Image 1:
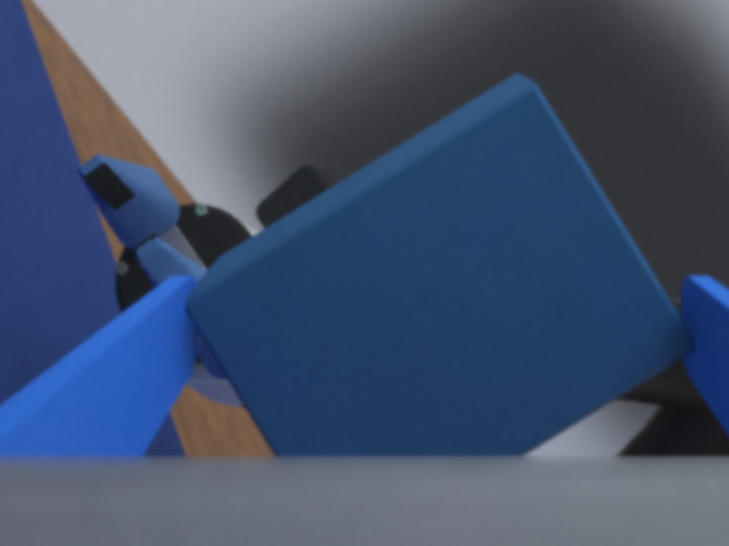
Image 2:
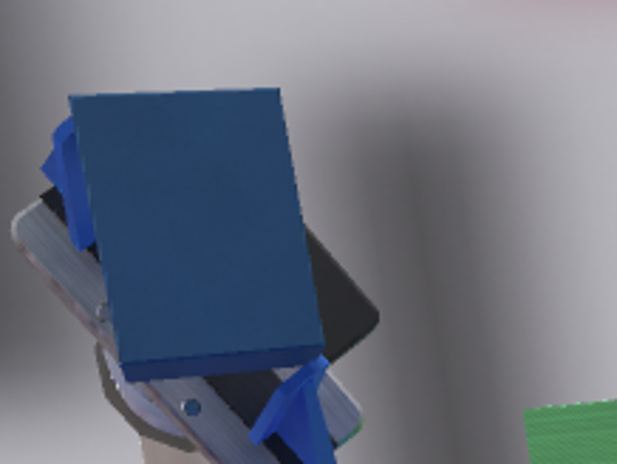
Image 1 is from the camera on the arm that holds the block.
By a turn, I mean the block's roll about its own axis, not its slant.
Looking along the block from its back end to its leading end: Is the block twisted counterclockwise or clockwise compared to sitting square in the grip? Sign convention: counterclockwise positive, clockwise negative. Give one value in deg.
32

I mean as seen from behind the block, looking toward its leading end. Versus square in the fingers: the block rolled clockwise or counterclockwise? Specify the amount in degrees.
Counterclockwise, 32 degrees

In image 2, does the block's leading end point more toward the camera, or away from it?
Toward

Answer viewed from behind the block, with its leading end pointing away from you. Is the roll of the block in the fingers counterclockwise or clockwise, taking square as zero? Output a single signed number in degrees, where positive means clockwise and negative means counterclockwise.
-32
